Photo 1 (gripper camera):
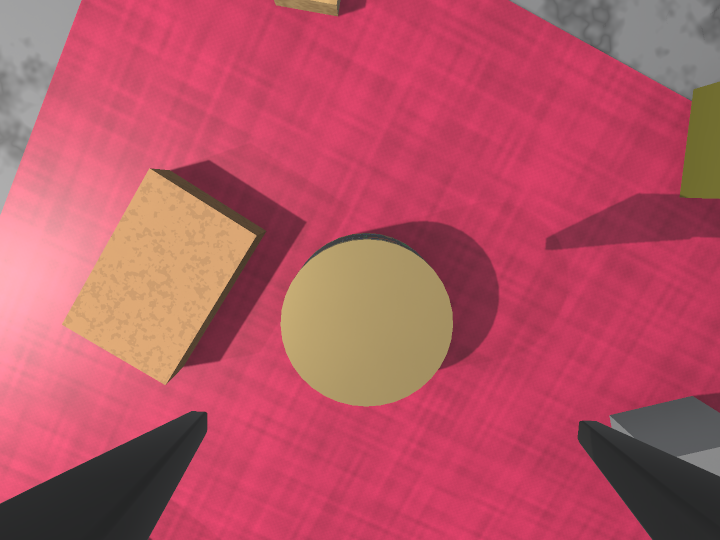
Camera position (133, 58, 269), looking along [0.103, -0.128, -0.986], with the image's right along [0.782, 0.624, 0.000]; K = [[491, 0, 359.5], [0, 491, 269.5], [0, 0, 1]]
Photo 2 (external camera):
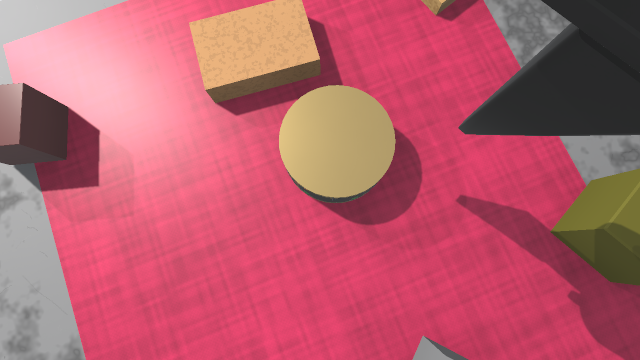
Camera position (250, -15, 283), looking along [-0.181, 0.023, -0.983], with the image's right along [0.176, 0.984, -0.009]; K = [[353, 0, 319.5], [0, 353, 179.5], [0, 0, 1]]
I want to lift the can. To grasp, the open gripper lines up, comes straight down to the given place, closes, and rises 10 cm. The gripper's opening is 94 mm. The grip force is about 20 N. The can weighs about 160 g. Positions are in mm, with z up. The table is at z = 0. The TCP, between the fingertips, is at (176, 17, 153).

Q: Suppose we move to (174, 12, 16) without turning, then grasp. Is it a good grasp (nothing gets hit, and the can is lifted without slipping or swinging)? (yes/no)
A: yes
